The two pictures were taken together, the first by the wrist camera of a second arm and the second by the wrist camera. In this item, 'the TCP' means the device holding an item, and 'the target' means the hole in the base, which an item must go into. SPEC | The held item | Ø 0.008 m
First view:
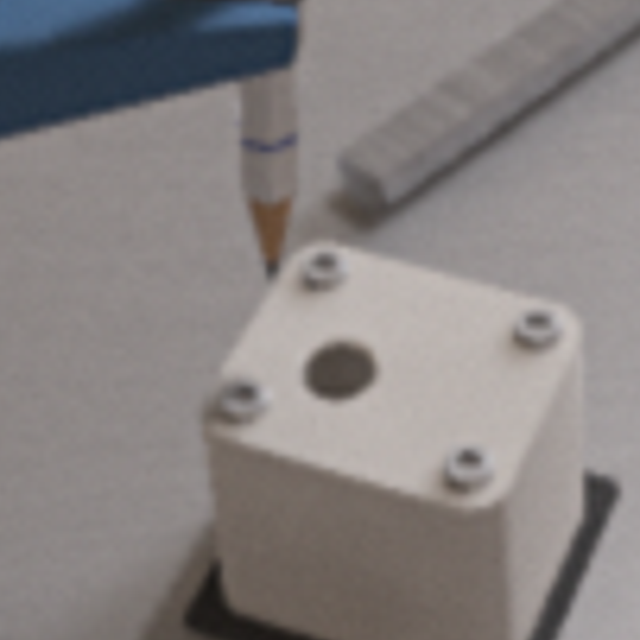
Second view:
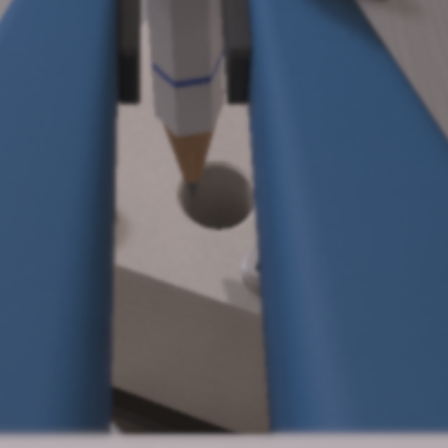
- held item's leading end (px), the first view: (272, 279)
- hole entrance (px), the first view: (338, 369)
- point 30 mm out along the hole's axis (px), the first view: (322, 200)
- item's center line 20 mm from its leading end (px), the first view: (268, 159)
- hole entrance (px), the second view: (217, 195)
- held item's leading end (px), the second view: (192, 194)
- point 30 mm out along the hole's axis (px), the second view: (228, 52)
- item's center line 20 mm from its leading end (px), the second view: (188, 87)
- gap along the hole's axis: 12.5 mm
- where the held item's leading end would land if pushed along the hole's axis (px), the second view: (190, 248)
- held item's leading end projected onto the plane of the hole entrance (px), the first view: (279, 348)

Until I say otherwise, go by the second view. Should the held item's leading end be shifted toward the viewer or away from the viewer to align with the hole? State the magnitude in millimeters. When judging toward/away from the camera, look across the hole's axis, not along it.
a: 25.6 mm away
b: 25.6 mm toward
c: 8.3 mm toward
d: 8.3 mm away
d

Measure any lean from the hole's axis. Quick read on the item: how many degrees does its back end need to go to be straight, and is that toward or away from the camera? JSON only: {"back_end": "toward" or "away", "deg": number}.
{"back_end": "toward", "deg": 2.6}

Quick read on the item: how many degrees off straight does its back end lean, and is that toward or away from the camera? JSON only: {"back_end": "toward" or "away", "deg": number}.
{"back_end": "away", "deg": 2.6}

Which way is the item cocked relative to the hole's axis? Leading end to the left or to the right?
right

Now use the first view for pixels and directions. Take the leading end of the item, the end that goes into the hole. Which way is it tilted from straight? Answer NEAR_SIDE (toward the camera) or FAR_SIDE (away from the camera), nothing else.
NEAR_SIDE
